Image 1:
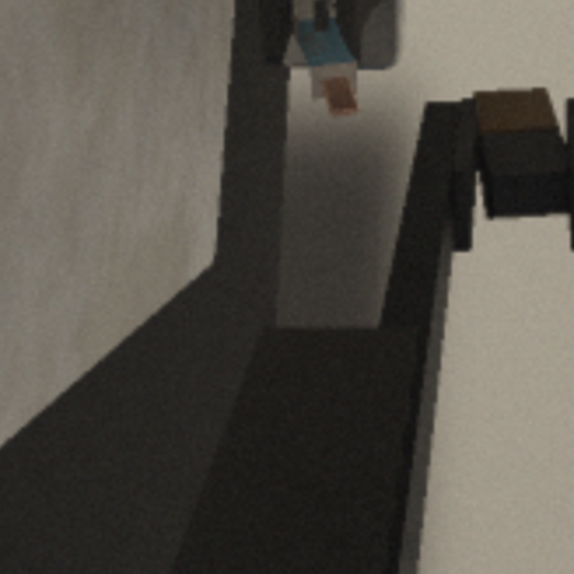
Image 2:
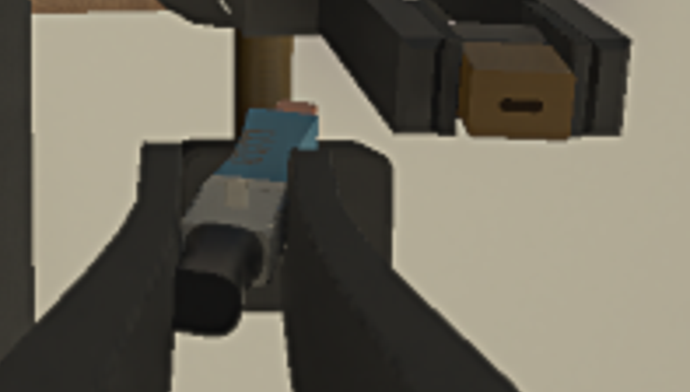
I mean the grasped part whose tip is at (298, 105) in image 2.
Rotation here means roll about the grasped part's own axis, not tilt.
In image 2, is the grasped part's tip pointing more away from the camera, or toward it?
away
